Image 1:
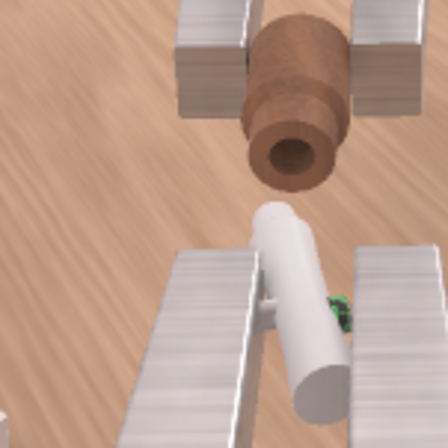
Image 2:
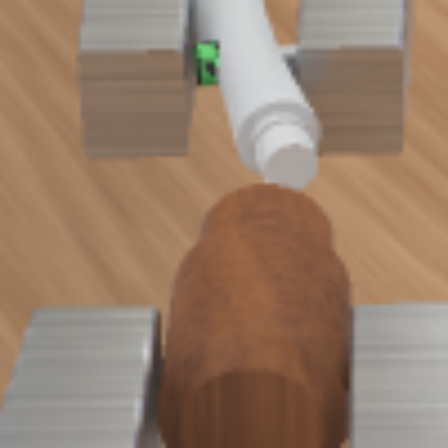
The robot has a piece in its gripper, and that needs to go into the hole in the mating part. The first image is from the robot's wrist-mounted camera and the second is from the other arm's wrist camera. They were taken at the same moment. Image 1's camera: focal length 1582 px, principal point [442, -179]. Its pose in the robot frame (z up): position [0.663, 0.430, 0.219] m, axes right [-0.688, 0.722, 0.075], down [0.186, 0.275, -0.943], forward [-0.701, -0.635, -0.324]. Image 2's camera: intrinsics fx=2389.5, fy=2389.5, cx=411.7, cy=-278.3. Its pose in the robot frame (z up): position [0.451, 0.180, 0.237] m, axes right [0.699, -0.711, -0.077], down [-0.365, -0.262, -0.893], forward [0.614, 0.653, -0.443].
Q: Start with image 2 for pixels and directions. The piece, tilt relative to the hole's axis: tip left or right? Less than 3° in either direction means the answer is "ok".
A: Right
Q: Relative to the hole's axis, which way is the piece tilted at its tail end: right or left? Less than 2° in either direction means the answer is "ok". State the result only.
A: Left
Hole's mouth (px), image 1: [292, 156]
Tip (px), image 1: [273, 218]
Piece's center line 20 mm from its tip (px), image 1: [308, 329]
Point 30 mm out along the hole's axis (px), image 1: [276, 328]
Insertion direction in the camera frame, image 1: [-0.03, -0.42, 0.91]
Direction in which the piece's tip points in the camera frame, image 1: [-0.28, -0.37, 0.89]
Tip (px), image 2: [290, 168]
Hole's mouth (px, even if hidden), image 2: [266, 242]
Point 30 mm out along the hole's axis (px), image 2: [280, 62]
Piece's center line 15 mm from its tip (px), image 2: [254, 78]
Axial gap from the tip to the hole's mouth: 11.6 mm
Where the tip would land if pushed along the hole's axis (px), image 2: [286, 244]
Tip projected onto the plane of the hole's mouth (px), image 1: [279, 158]
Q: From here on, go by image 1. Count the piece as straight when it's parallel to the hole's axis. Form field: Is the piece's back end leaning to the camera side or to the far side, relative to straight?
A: The back end leans 4° to the camera side.
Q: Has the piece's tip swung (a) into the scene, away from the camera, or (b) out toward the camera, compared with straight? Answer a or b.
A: a
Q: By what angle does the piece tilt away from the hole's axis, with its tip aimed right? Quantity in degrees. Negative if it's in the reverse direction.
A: -14
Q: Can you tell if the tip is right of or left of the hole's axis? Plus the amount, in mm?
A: 1.5 mm left
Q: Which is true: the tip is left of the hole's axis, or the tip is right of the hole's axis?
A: Left
